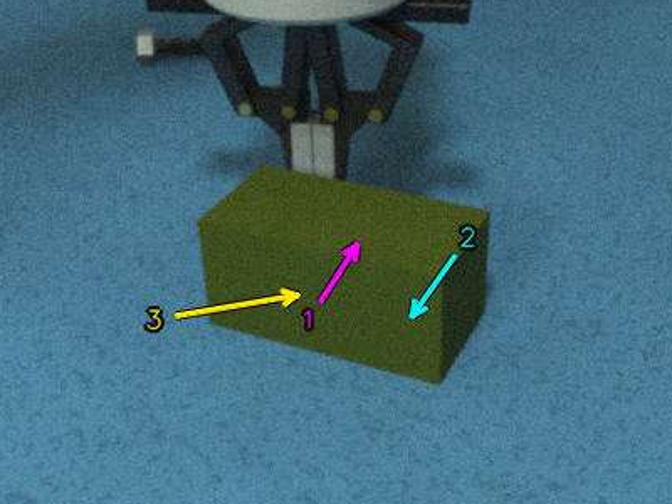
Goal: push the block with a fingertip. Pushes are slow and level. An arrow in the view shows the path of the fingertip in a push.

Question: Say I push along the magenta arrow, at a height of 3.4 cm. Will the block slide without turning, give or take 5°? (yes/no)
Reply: no
